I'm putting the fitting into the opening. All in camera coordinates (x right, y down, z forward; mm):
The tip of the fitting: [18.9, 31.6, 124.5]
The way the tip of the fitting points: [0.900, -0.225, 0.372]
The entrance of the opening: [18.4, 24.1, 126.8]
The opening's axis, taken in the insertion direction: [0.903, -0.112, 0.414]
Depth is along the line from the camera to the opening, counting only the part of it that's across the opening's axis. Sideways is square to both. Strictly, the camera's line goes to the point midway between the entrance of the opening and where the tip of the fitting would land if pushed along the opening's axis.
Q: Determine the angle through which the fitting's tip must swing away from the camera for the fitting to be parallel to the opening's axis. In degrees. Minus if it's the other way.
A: 4.1
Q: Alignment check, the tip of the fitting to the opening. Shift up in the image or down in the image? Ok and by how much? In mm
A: up, 8 mm
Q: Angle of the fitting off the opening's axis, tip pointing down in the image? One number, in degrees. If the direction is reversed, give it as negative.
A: -5.6
